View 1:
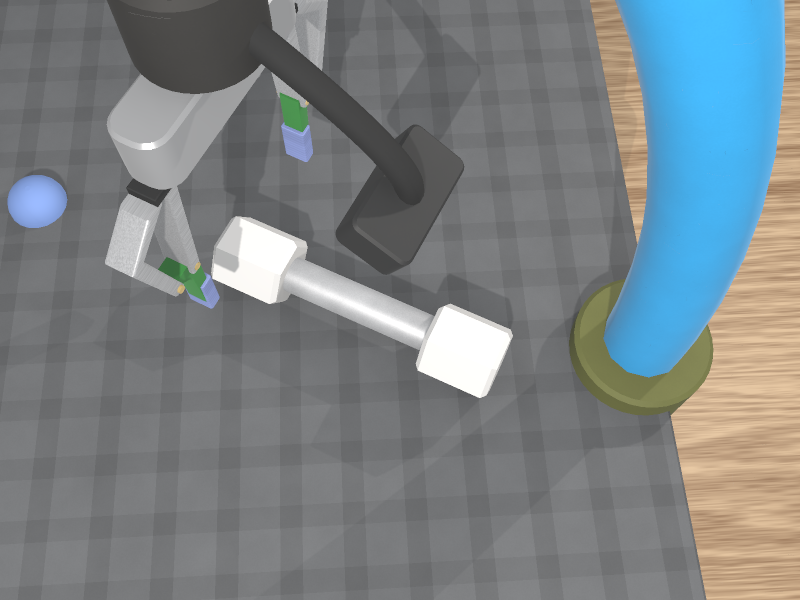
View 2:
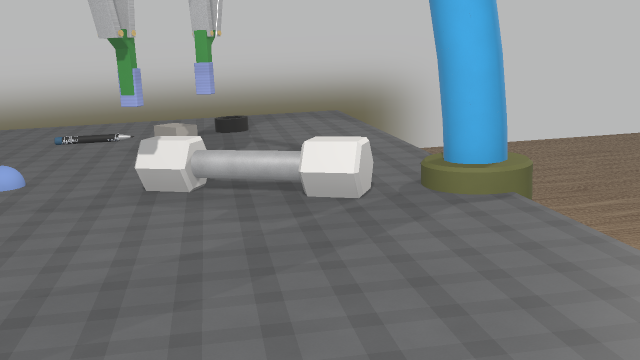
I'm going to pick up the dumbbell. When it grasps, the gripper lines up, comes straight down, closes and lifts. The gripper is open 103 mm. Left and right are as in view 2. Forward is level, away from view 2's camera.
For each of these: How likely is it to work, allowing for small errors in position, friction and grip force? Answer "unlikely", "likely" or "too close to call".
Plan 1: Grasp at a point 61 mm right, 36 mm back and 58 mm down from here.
likely
